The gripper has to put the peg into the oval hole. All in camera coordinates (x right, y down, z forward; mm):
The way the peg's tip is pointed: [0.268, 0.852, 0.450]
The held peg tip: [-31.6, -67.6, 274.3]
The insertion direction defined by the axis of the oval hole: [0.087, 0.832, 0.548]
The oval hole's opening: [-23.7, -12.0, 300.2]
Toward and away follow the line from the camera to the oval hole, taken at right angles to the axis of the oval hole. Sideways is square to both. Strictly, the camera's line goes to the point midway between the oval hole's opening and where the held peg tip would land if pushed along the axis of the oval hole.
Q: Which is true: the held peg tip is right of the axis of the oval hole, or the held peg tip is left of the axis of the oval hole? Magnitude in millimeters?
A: 1 mm left
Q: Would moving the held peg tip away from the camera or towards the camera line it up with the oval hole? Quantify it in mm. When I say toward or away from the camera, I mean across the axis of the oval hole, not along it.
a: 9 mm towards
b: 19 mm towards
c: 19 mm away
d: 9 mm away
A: a
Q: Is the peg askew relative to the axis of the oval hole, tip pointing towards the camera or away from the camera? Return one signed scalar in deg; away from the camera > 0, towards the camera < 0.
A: -7
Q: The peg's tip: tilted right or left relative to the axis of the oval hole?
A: right
